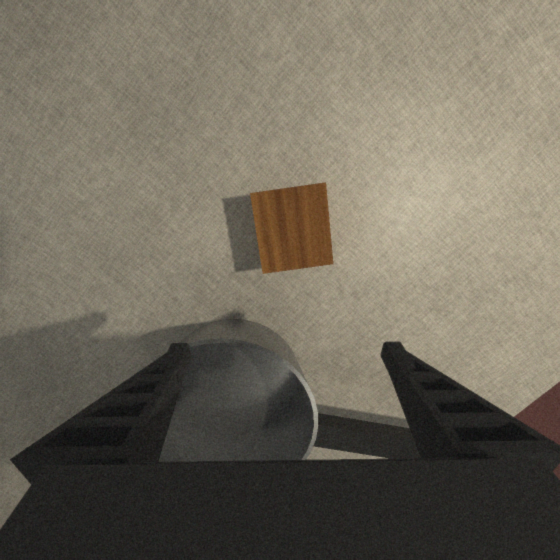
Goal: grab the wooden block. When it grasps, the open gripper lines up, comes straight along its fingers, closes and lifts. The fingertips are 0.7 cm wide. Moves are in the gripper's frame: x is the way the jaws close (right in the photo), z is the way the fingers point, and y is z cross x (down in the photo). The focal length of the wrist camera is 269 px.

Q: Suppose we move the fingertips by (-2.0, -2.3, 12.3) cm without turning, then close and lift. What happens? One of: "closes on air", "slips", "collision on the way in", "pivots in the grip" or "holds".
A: collision on the way in
